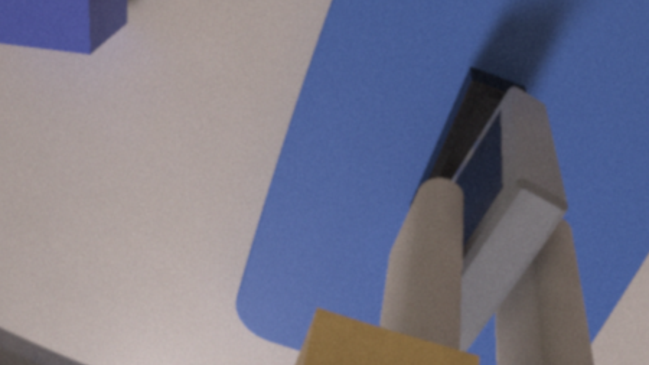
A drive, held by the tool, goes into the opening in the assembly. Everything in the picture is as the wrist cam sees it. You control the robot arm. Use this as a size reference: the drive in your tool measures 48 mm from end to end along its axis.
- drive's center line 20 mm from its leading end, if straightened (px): (494, 216)
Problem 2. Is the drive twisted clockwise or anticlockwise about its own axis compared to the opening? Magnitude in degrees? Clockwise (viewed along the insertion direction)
clockwise, 8.2°
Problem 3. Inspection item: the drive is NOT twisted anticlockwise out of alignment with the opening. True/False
True
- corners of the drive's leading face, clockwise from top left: (513, 90), (541, 106), (461, 228), (435, 213)
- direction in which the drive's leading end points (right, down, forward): [0.01, -0.27, 0.96]
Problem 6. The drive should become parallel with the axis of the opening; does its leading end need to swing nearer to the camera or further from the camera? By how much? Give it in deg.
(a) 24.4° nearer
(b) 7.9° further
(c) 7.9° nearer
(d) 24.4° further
c
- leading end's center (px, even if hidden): (486, 161)
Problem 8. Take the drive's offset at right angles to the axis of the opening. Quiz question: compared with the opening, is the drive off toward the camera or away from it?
Toward it
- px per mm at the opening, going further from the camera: 4.1
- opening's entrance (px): (466, 165)
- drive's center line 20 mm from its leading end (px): (485, 203)
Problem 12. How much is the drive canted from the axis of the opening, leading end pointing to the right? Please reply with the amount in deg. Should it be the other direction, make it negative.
3.5
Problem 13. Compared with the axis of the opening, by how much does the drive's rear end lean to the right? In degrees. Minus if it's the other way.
-3.5
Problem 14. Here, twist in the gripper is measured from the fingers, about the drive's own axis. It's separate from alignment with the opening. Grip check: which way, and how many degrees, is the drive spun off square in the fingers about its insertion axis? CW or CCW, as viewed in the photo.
CW 8.4°
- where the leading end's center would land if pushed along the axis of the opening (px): (483, 138)
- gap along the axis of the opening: 10.4 mm
